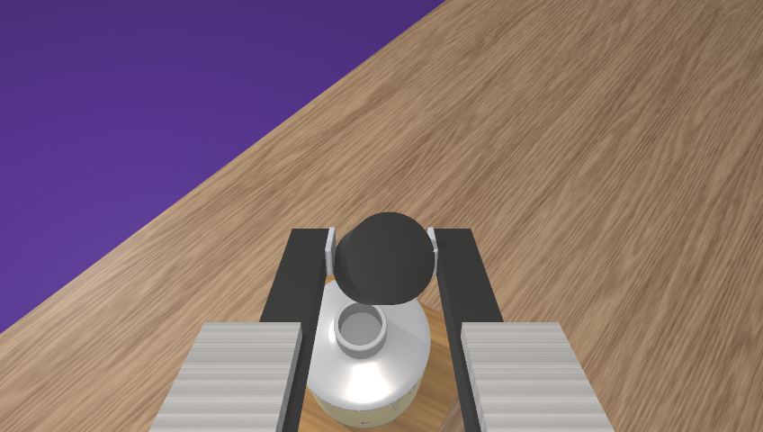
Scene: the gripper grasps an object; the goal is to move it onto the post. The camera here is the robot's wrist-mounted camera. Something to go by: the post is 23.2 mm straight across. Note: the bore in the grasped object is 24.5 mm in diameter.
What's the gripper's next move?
Tilt the object's tail end 14 degrees to the left and 22 degrees away from the viewer, pivoting on its leading end. Move the object 6.4 mm to the left and 6.9 mm toward the viewer. Then slide it straight on.
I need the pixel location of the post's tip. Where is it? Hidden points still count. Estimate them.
(360, 323)
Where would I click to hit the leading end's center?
(371, 264)
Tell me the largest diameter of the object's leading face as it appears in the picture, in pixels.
80 px
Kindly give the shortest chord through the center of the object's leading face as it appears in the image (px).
76 px
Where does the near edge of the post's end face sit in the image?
(362, 349)
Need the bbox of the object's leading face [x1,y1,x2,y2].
[332, 225, 409, 305]
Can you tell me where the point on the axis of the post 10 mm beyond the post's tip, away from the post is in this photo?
(359, 315)
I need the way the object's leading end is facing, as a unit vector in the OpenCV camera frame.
[-0.27, 0.19, 0.94]
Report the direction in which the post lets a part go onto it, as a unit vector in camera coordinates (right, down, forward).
[0.00, 0.53, 0.84]
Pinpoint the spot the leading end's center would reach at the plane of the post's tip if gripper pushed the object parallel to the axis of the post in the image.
(373, 306)
